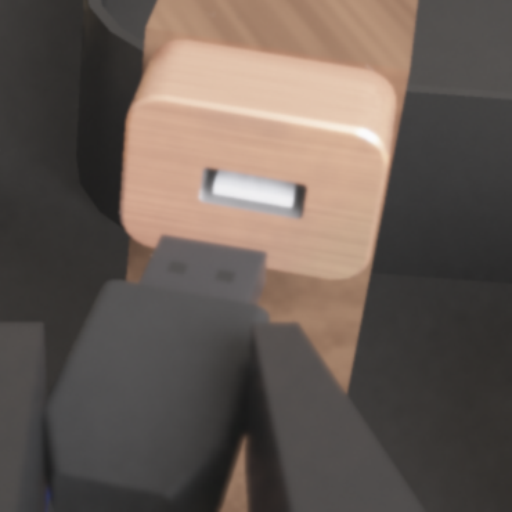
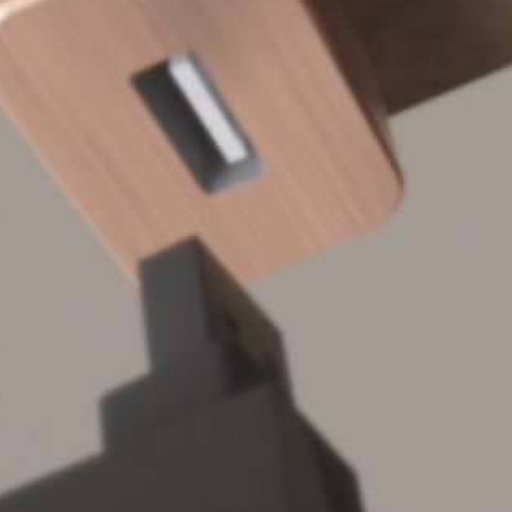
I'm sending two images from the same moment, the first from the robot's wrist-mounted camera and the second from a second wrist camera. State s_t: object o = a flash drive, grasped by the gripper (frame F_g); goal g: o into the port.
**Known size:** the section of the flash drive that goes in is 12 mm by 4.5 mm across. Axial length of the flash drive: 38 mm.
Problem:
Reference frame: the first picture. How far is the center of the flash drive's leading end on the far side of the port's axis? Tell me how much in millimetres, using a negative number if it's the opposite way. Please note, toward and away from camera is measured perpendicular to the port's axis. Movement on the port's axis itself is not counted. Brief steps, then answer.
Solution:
The first picture: tip at (213, 257), port at (252, 193)
The second picture: tip at (211, 296), port at (199, 125)
Let g be the gap along the axis, d the offset away from the first picture's camera, and s the offset to the right in the first picture
s ≈ -2.4 mm
In the first picture it looks 8.0 mm out along the axis: 0.58 g + 0.81 d + 0.01 s = 8.0
In the second picture it looks 11.5 mm out along the axis: 0.6 g - 0.2 d - 0.77 s = 11.5
Solving: g = 15.7 mm, d = -1.3 mm
Final answer: -1.3
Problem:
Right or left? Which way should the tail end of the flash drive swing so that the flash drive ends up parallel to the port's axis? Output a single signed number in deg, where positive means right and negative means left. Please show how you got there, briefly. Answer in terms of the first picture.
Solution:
Tip at (213, 257)
30 mm back along its center line: (137, 443)
If it were straight, that would be at (159, 449)
The difference has a component of 23.0 px left
At about 10.64 px/mm, that's 23.0 / 10.64 = 2.2 mm
Its tail end leans asin(2.2 / 30) = 4° that way, so its tip points right
Final answer: +4
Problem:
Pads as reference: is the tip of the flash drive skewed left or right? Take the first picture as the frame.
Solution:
right
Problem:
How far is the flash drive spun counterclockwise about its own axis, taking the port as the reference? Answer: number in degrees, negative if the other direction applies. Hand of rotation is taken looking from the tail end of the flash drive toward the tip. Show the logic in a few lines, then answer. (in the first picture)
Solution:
Across its tip, its midline runs from (161, 248) to (266, 266)
Matched to the port, that would run from (161, 245) to (266, 269)
So it's rolled about 4° counterclockwise
Final answer: +4
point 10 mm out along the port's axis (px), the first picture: (239, 242)
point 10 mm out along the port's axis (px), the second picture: (210, 212)
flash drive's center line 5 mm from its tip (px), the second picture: (220, 352)
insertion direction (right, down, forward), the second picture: [-0.21, -0.63, 0.75]
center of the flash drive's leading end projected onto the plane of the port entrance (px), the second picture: (193, 155)
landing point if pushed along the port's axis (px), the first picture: (235, 179)
